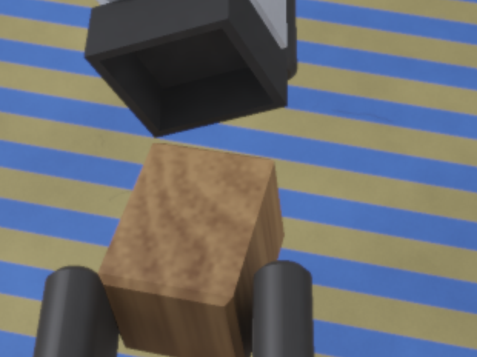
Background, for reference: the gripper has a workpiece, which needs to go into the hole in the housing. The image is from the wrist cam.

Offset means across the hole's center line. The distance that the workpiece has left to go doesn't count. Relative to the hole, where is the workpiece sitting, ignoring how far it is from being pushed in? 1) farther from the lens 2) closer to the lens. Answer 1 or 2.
1
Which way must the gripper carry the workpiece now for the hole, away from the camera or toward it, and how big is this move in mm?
Toward the camera, 11 mm.
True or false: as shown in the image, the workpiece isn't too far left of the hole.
True
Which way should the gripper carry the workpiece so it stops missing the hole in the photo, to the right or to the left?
It should carry it to the left.
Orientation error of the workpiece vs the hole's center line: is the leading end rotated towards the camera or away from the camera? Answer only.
away
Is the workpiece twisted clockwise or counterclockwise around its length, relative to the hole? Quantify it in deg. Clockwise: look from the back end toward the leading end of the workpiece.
16 degrees clockwise
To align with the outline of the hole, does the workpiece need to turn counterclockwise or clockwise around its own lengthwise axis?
counterclockwise
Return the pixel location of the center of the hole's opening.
(188, 82)
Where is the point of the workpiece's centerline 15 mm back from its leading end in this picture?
(187, 285)
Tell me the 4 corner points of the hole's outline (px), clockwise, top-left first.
(98, 60), (222, 28), (274, 103), (159, 130)
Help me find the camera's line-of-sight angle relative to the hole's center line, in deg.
54
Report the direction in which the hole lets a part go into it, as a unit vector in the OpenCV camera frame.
[-0.02, -0.71, 0.70]
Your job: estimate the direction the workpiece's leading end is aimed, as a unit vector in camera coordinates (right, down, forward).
[0.23, -0.64, 0.73]
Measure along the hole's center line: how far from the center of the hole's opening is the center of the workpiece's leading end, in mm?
9 mm
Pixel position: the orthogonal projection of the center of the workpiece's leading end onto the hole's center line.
(185, 138)
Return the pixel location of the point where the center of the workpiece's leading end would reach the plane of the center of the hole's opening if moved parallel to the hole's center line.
(224, 129)
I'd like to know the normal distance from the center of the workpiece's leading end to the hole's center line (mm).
12
